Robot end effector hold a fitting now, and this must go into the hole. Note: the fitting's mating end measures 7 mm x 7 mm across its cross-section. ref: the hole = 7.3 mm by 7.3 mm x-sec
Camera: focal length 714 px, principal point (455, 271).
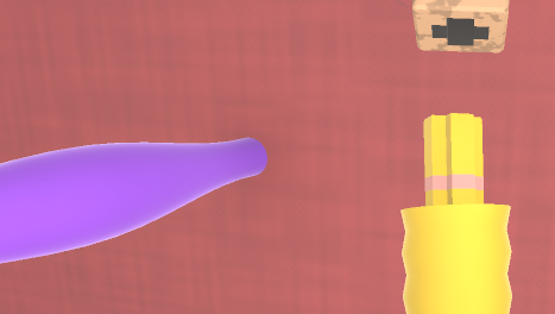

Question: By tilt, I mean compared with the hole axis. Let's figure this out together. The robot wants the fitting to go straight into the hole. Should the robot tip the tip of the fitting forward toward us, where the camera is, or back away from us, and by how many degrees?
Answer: Back away from us, 10 degrees.

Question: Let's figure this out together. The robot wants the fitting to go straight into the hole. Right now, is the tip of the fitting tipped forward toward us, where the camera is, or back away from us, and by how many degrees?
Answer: Forward toward us, 10 degrees.

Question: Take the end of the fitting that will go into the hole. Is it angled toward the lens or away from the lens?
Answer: Toward the lens

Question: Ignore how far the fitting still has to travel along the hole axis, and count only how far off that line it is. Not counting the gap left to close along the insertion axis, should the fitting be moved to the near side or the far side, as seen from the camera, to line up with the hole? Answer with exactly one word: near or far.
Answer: near

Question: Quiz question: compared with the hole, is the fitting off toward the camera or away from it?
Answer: Away from it

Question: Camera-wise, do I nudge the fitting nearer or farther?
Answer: nearer

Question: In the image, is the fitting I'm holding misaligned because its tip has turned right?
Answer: No

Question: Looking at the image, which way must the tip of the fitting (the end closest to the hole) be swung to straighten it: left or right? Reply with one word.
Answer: right
